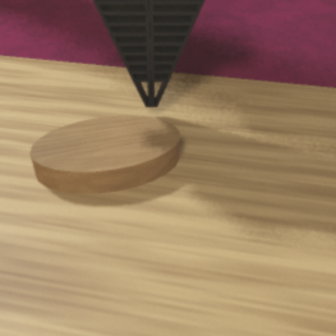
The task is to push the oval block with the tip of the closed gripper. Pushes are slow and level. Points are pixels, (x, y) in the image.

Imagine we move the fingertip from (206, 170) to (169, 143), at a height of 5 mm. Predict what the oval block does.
It slides, and turns counterclockwise by about 20° (seen from above).
